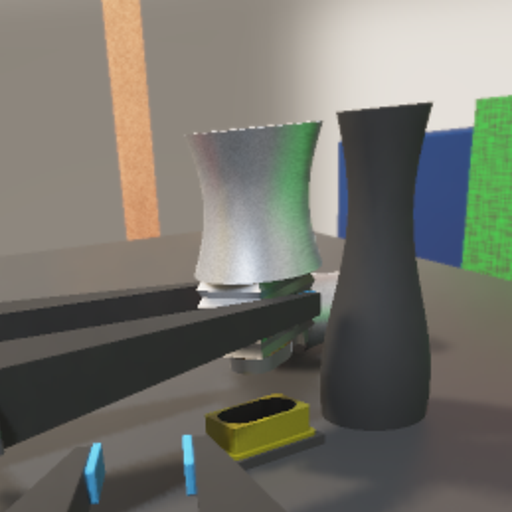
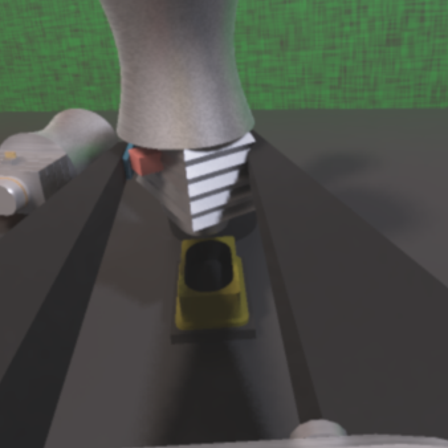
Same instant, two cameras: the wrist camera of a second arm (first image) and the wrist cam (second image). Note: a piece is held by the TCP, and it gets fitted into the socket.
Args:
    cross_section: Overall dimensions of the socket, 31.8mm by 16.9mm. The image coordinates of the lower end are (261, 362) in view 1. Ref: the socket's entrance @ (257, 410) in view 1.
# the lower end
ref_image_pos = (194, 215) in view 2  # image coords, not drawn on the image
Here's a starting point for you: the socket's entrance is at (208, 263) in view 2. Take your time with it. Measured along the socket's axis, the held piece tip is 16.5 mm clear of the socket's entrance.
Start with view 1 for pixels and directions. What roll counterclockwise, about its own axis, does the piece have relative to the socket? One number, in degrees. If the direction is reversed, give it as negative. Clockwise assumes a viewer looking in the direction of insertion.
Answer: 28
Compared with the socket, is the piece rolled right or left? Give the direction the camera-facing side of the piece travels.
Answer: right
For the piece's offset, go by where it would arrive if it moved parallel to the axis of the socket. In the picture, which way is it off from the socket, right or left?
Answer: right
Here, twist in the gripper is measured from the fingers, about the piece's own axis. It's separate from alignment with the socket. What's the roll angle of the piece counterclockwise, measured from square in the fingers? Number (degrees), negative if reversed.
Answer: 28
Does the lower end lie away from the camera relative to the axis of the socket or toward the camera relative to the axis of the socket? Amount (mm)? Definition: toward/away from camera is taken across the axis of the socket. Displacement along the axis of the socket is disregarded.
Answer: 5.7 mm away
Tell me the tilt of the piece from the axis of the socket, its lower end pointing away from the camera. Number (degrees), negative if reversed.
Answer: 0
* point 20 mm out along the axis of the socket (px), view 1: (255, 357)
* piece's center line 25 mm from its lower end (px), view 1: (259, 293)
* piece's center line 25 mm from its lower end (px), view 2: (186, 148)
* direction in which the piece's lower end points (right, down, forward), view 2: [0.10, 0.93, 0.36]
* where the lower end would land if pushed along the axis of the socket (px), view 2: (199, 256)
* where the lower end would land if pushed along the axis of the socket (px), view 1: (262, 404)
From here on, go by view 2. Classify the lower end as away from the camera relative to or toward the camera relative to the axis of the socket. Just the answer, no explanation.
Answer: away
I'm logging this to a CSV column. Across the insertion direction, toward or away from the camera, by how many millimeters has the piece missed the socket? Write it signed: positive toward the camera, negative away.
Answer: -5.3
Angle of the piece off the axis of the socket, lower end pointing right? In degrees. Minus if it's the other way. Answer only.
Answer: 0
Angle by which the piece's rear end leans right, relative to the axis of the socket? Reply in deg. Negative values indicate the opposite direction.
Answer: 0
